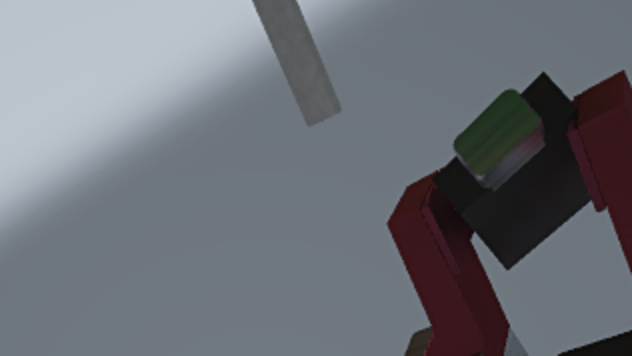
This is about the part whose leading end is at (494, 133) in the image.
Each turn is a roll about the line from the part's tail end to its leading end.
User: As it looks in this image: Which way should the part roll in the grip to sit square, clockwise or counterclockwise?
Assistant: clockwise

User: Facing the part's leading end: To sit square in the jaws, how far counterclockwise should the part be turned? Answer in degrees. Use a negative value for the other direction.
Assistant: -22

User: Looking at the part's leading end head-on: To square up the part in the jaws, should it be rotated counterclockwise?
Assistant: no
